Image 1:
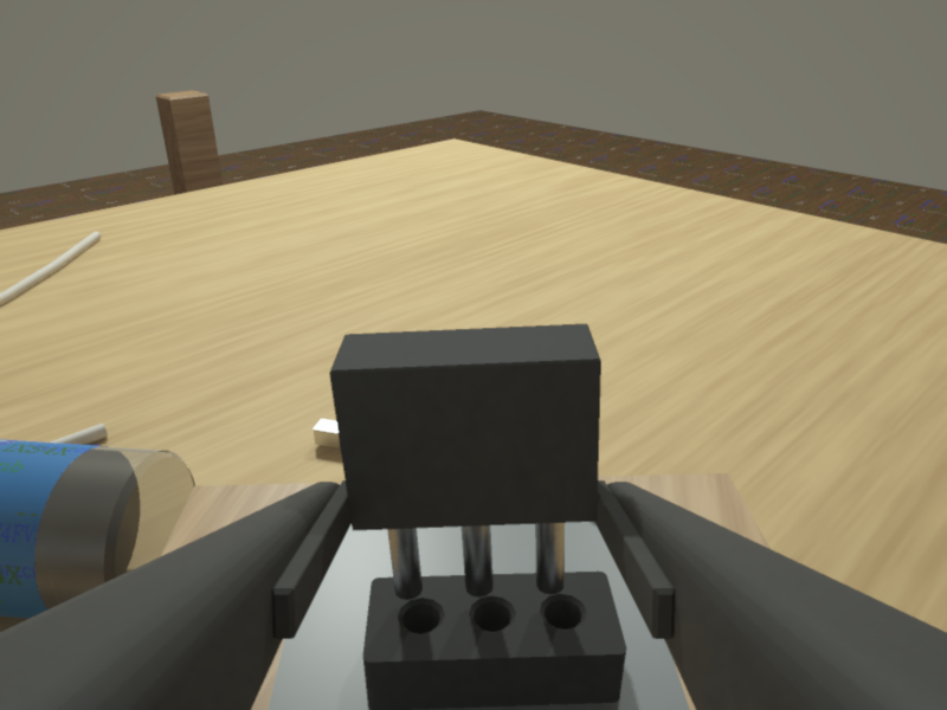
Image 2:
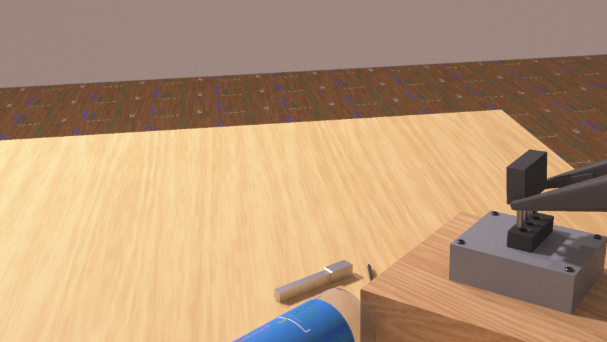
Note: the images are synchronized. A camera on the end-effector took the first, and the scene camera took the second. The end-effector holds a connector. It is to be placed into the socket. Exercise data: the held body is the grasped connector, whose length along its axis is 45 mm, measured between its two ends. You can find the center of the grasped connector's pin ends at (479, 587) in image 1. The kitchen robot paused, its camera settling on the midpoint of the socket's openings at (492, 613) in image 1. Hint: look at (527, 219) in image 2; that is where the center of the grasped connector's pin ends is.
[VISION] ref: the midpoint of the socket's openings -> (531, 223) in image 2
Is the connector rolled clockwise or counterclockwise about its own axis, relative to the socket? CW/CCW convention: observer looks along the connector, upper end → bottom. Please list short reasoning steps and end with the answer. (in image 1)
Across its bottom, its midline runs from (396, 590) to (563, 584)
Matched to the socket, that would run from (395, 592) to (562, 581)
So it's rolled about 2° clockwise
So: clockwise
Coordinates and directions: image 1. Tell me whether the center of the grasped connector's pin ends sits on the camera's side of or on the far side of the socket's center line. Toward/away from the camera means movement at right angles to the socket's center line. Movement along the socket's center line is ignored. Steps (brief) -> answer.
Image 1: bottom at (479, 587), socket at (492, 613)
Image 2: bottom at (527, 219), socket at (531, 223)
Let g be the gap along the axis, d the offset away from image 1's camera, and s the offset to the right in image 1
s ≈ -2.2 mm
In image 1 it looks 4.2 mm out along the axis: 0.68 g + 0.73 d + 0.01 s = 4.2
In image 2 it looks -3.0 mm across the axis (right is positive): -0.92 d + 0.39 s = -3.0
Solving: g = 3.7 mm, d = 2.3 mm
So: far side
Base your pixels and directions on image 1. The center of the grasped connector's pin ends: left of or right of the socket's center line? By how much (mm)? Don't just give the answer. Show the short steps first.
Bottom at (479, 587), socket at (492, 613)
Gap along the axis ≈ 3.6 mm
Pushed straight in, it lands at (479, 602)
Its miss has a component of 13.2 px left
Scale that way ≈ 5.88 px/mm
Offset = 13.2 / 5.88 = 2.2 mm
So: 2.2 mm left
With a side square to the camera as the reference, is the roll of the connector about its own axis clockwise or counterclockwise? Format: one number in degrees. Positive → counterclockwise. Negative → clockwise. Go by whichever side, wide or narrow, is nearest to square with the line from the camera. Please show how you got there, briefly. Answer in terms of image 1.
Across its bottom, its midline runs from (396, 590) to (563, 584)
Square to the camera, that would run from (395, 592) to (562, 582)
So it's rolled about 2° clockwise
So: -2
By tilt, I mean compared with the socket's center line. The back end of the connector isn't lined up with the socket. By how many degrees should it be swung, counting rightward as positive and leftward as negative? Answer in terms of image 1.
+3°
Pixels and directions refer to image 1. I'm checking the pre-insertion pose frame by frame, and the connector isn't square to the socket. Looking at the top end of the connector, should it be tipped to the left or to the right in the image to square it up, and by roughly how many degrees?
To the right, about 3°
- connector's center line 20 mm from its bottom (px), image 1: (473, 489)
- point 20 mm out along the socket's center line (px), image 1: (493, 521)
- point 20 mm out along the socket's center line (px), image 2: (533, 197)
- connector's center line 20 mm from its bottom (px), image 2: (527, 192)
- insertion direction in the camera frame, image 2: [0.03, 0.94, 0.35]
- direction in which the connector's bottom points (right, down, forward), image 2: [0.10, 0.93, 0.36]
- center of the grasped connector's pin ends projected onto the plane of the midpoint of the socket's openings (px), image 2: (526, 224)
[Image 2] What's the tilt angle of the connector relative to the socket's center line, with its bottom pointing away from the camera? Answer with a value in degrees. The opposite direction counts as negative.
1
